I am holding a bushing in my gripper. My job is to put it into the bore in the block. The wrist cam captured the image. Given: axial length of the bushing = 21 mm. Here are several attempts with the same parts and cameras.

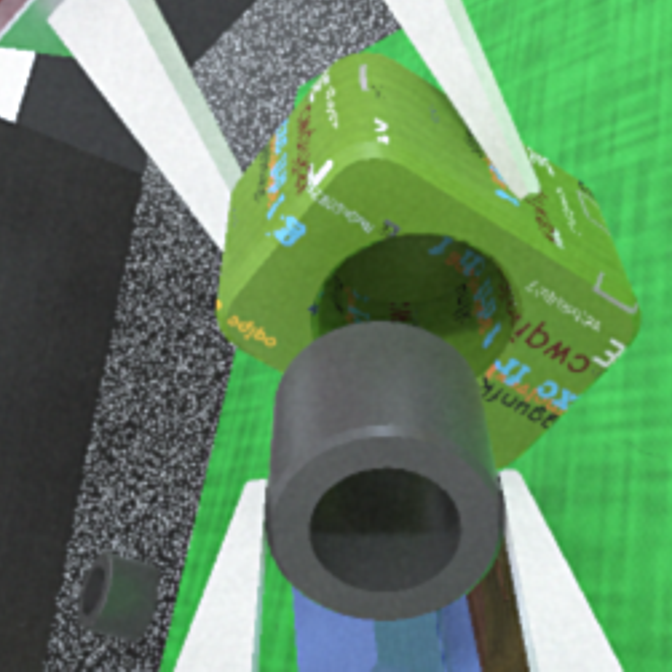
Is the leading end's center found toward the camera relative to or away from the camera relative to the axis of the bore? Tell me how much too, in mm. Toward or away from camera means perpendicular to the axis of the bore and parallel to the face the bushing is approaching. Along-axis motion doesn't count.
away, 3.5 mm

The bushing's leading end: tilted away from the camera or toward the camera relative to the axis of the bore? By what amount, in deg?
away, 5 deg

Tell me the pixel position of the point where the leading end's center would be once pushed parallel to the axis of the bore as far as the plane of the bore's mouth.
[373, 346]

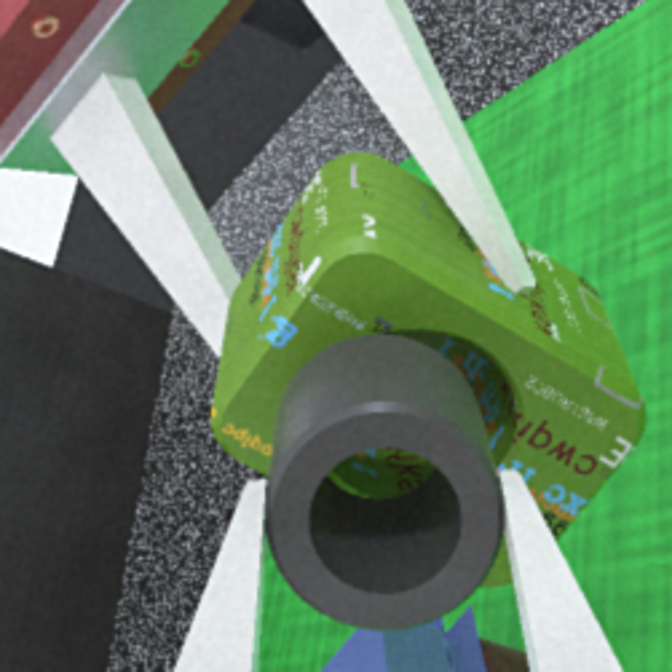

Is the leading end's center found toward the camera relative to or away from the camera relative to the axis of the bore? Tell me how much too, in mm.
toward, 3.0 mm

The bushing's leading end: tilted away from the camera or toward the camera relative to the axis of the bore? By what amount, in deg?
away, 11 deg

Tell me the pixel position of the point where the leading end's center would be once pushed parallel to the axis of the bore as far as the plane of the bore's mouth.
[377, 407]

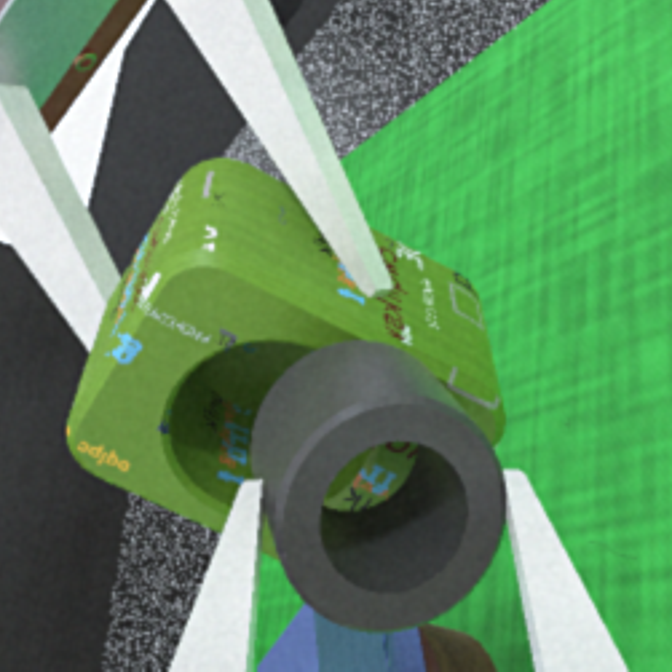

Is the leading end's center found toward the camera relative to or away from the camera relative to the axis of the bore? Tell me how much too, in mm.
toward, 2.4 mm

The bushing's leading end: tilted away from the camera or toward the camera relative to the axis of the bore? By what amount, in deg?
away, 17 deg

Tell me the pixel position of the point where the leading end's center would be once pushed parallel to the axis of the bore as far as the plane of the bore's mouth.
[353, 420]

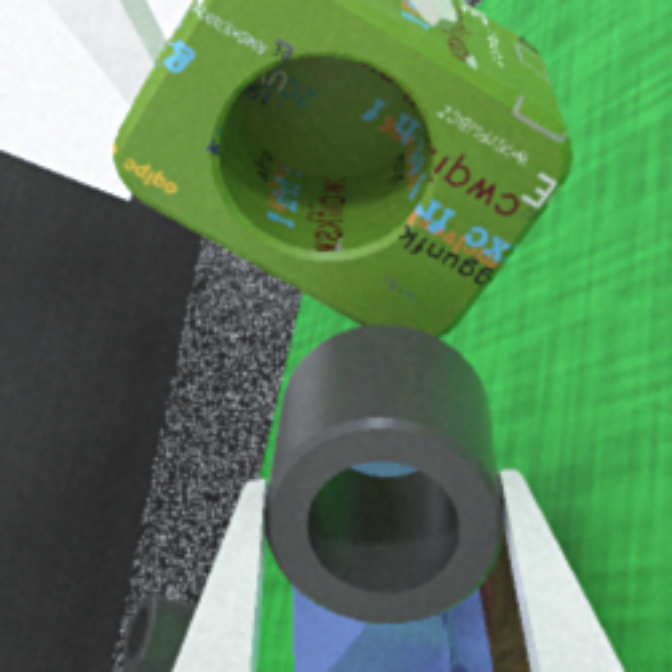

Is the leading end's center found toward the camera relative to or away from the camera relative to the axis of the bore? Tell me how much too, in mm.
away, 31.8 mm

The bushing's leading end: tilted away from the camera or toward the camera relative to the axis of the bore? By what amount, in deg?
away, 3 deg

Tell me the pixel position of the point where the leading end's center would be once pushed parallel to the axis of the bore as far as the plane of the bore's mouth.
[386, 380]

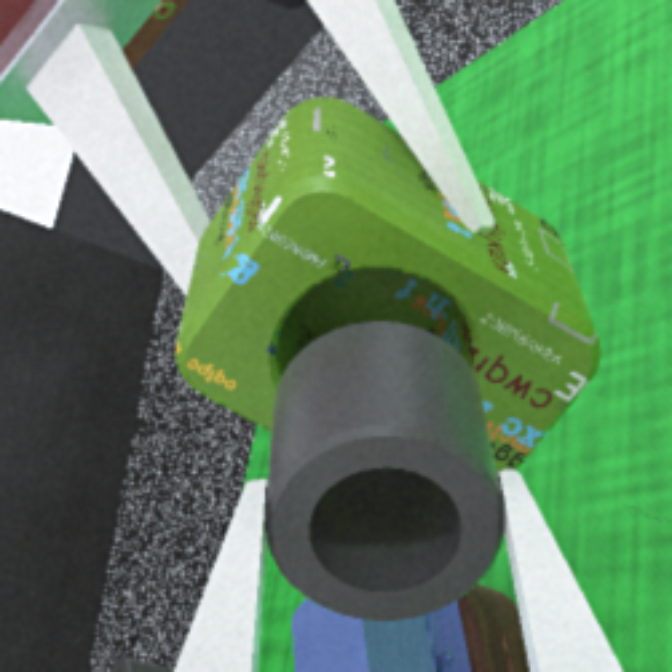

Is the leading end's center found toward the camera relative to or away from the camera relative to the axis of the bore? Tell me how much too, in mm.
0.0 mm

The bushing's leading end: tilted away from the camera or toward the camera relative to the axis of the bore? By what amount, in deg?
0 deg

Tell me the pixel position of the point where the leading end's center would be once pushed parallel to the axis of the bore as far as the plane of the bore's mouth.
[375, 359]

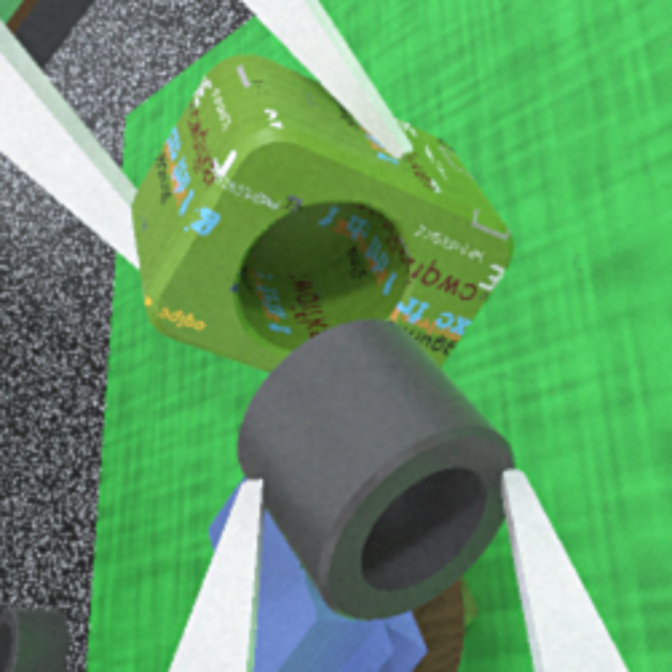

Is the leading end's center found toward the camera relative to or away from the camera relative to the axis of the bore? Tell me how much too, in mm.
toward, 6.4 mm

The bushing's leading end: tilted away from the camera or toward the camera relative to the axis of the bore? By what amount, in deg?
toward, 9 deg

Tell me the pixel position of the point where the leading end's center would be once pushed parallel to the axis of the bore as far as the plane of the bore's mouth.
[281, 263]

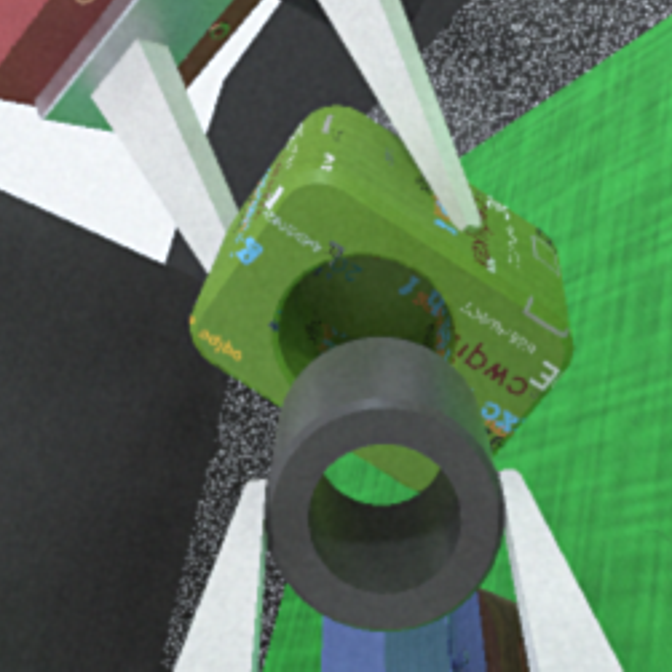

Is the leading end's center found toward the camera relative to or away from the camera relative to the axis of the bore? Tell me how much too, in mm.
toward, 3.3 mm

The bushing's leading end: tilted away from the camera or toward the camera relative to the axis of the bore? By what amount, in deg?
away, 13 deg

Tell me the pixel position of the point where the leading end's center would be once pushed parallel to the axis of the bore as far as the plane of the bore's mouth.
[392, 324]

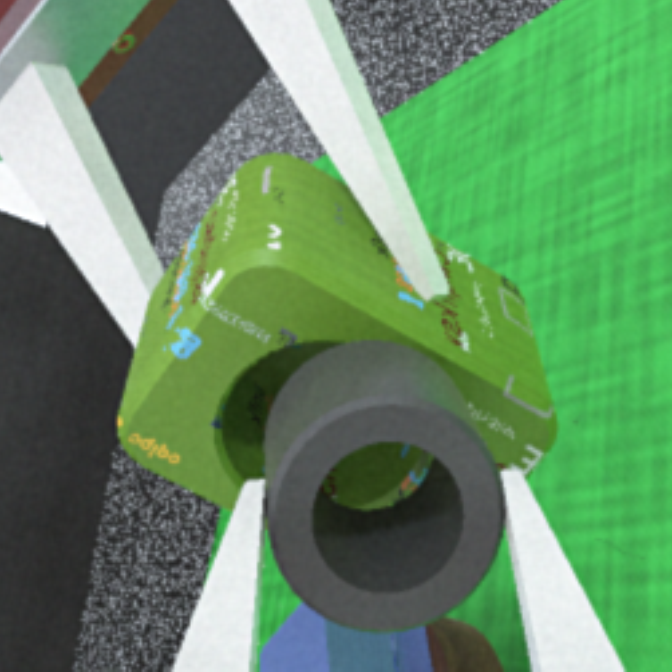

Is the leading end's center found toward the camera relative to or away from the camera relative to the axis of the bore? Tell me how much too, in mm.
toward, 1.9 mm

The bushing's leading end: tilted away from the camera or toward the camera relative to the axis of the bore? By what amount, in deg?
away, 18 deg

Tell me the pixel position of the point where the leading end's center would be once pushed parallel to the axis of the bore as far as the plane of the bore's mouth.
[367, 421]
